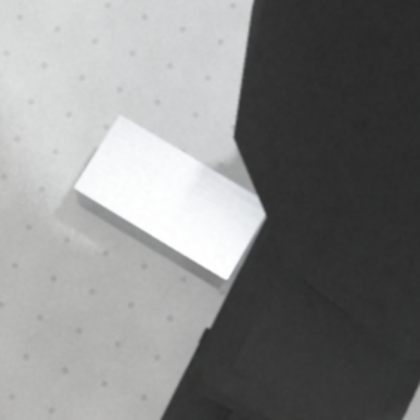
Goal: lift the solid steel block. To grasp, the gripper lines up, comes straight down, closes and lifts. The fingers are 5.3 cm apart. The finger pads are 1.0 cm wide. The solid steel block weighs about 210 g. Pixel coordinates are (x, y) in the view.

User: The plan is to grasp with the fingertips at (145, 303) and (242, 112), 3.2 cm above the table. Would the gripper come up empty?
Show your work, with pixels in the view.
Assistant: Way in: clear.
Between the pads: nothing. They close 0.3 cm short of it.
Answer: Yes.
